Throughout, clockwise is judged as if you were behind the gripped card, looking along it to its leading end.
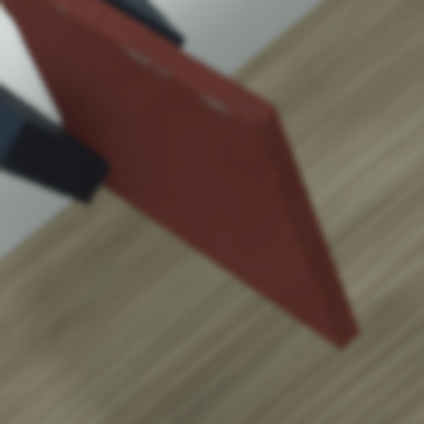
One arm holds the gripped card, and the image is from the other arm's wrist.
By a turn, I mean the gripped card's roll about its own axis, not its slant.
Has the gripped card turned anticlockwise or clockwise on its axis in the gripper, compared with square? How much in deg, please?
27 degrees anticlockwise
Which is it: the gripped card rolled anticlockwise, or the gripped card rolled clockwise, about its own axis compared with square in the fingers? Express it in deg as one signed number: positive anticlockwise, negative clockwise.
+27
